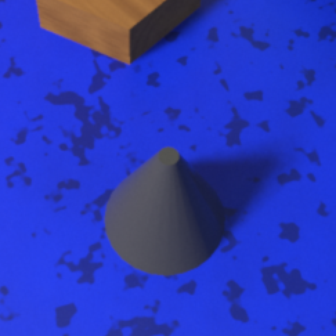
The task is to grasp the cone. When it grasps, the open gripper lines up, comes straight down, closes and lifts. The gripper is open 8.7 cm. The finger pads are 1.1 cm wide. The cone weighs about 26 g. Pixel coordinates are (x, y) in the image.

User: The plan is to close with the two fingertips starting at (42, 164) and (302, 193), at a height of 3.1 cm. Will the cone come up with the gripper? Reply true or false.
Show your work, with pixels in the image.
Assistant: Way in: clear.
The fingers overlap it by 1.7 cm from their tips.
Width at the pads: 1.9 cm
Once gripped, the pads press on it about 20° from head-on.
Weight: about 26 g
Center of mass: (165, 202), 0.0 cm horizontally from the middle of where it's gripped
The pads can hold that.
Answer: true
